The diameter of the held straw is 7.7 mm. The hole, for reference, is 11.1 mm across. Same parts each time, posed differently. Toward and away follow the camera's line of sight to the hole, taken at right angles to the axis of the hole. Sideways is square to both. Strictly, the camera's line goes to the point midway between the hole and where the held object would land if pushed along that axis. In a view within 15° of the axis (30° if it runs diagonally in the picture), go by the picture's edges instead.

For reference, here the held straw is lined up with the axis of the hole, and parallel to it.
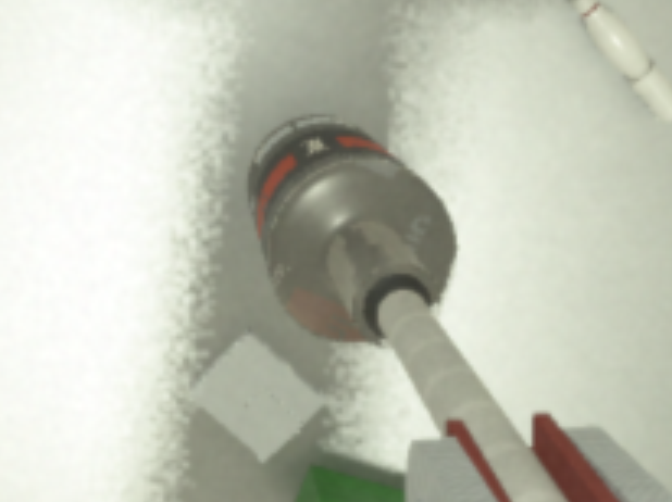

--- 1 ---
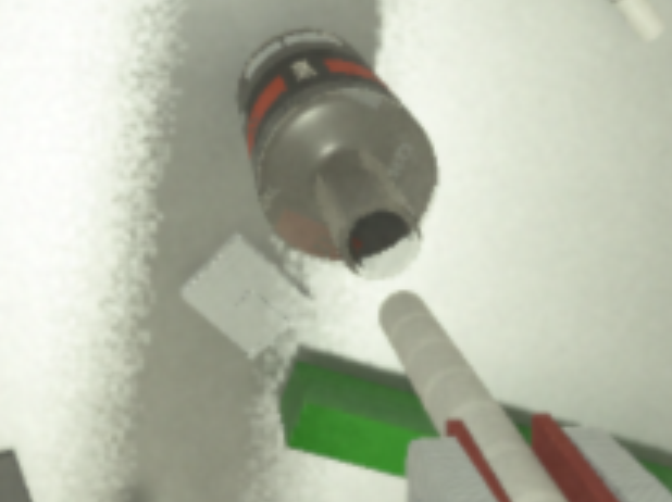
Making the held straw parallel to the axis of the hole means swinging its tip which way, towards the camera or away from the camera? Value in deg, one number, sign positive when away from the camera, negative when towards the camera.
-7
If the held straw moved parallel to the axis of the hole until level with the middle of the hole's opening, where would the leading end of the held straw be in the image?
[380, 268]
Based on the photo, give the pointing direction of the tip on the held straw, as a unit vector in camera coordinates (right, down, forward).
[-0.03, -0.31, 0.95]

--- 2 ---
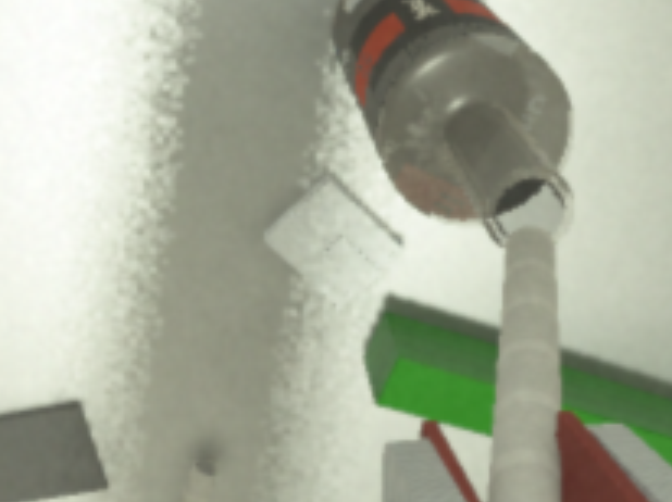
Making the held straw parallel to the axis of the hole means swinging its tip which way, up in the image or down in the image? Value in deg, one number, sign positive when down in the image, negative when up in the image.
0
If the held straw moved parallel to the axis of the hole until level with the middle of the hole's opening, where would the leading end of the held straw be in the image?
[527, 244]
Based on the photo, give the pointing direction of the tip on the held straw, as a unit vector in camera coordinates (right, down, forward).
[0.25, -0.49, 0.84]
